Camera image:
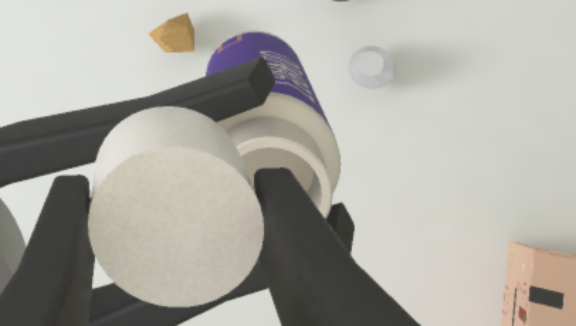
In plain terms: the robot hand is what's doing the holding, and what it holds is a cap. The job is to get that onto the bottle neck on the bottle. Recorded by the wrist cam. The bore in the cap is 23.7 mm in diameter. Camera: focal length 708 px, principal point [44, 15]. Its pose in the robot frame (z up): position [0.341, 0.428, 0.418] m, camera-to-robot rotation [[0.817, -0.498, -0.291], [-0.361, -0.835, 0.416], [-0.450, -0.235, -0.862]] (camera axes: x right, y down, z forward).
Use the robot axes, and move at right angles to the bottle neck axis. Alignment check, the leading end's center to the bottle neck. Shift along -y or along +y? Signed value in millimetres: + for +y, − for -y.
-13.7

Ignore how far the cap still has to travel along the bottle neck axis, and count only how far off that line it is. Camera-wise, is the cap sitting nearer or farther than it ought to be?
nearer

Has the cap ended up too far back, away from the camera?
No

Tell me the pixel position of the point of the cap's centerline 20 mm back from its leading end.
[174, 226]

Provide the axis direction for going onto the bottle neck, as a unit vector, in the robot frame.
[0.00, 0.44, -0.90]

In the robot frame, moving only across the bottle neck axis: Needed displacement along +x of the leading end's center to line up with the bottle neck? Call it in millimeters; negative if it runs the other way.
13.5

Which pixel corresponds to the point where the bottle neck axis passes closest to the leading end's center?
[275, 215]

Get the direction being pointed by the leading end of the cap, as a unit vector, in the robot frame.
[-0.09, 0.52, -0.85]

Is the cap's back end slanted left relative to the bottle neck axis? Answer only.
no

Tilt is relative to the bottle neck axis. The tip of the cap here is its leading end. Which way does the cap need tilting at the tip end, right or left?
Right

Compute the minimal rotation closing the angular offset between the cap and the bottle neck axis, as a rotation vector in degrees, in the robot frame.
[-5, -5, -2]

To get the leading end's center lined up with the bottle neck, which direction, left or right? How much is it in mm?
right, 19.5 mm

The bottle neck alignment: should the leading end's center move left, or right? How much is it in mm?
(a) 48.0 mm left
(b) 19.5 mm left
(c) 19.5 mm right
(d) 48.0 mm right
c

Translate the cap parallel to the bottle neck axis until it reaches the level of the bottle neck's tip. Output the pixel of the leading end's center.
[172, 156]

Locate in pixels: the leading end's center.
[168, 176]

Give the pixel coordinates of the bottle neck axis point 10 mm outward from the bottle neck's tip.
[275, 213]

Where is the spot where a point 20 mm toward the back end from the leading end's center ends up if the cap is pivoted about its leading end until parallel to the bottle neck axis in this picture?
[158, 222]

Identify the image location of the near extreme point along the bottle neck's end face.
[273, 139]

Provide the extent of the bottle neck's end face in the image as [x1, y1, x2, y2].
[215, 139, 330, 243]

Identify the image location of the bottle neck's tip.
[271, 192]

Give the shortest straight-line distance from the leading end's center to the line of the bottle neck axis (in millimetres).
20.4 mm
